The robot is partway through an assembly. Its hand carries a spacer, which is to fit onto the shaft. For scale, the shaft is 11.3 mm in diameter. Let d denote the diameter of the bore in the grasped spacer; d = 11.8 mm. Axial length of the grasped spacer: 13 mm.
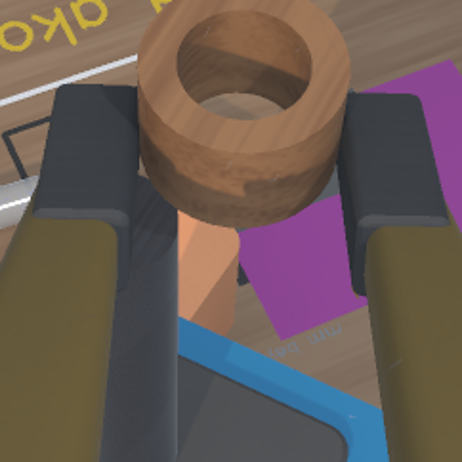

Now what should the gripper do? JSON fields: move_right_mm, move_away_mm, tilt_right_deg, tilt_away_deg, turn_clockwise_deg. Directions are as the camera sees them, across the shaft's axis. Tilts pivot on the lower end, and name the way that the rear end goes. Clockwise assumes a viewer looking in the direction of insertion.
{"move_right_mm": -11.2, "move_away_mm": -1.7, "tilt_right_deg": 0, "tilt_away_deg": 0, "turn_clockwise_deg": 0}
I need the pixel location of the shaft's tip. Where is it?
(120, 221)
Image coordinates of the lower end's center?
(239, 144)
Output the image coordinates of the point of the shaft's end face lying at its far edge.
(122, 173)
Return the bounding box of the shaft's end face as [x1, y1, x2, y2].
[62, 173, 178, 272]
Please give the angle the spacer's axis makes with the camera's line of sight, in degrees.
33
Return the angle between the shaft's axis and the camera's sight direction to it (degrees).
30
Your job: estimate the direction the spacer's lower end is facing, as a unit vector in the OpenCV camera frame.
[-0.11, 0.53, 0.84]
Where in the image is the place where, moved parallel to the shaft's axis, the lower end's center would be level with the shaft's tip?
(235, 207)
